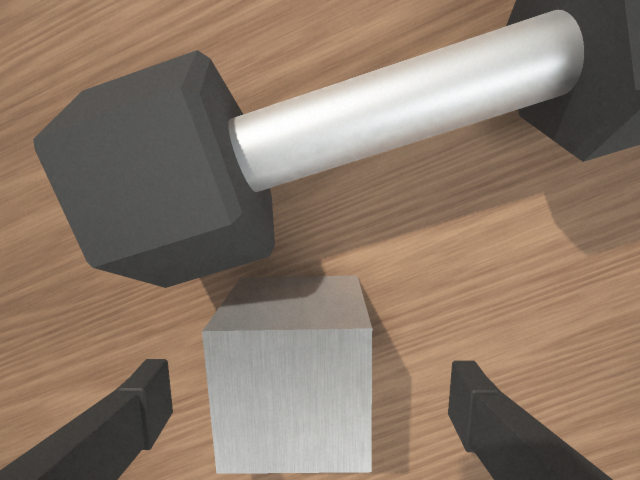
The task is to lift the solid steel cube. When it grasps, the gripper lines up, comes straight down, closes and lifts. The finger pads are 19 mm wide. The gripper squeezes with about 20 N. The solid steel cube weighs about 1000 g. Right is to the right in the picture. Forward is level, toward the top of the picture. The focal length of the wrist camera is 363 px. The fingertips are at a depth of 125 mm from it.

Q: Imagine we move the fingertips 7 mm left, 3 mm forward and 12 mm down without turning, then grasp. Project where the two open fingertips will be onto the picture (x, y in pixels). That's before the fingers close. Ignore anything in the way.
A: (165, 359) and (420, 360)

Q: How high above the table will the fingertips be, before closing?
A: 26 mm

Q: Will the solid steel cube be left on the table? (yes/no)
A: no
